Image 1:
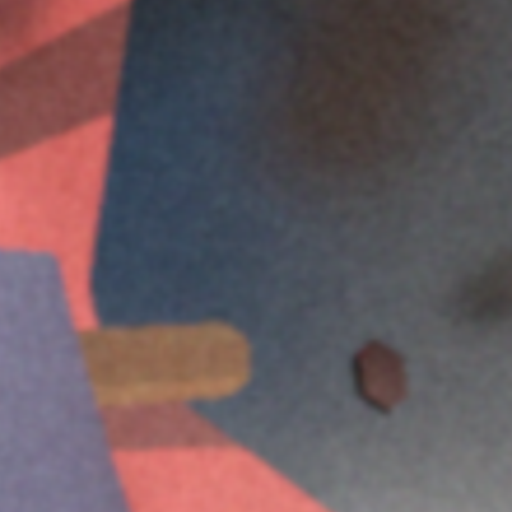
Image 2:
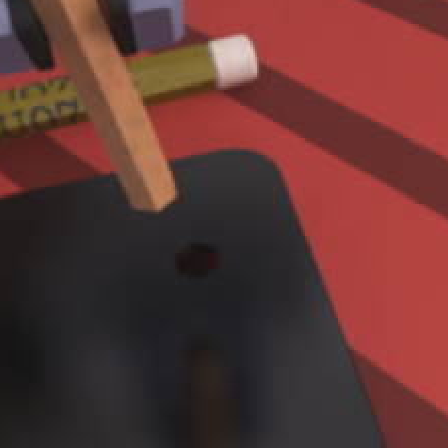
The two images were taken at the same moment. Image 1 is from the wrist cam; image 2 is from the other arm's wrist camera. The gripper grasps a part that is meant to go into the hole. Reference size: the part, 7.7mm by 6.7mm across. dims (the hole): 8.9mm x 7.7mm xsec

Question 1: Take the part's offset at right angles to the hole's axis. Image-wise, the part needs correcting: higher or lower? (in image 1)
Lower

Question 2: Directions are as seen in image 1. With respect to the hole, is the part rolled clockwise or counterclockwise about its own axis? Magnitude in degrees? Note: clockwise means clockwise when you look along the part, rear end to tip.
0°

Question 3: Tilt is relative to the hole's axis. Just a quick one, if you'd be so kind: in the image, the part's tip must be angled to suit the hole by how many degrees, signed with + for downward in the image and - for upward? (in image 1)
-7°

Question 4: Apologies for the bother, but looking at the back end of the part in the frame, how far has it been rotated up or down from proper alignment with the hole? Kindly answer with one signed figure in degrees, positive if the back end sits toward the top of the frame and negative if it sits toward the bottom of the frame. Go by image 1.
+7°

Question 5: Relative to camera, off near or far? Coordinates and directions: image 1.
Far

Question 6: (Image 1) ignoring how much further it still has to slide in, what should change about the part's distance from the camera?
make it closer

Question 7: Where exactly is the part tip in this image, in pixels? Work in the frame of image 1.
(229, 359)

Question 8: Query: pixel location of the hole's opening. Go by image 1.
(379, 376)

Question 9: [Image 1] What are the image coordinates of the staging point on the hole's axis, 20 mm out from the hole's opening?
(247, 409)

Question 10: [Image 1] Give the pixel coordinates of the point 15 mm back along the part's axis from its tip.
(113, 366)

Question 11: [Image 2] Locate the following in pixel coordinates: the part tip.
(153, 194)

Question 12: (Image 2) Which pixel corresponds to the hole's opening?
(196, 260)

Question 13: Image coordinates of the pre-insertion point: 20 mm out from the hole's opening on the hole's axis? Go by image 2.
(173, 170)

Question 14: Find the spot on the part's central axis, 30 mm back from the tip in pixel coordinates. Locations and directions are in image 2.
(72, 12)

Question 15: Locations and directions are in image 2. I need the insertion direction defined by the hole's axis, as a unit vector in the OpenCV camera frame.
[0.05, 0.57, 0.82]

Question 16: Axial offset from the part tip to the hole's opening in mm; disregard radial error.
19.9 mm

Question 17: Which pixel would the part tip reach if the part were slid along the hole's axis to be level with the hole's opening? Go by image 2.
(179, 282)

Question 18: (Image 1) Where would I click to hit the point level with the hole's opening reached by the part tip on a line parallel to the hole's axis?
(359, 330)

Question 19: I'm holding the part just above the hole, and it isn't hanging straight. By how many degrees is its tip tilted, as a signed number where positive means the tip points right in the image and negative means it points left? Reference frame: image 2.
6°
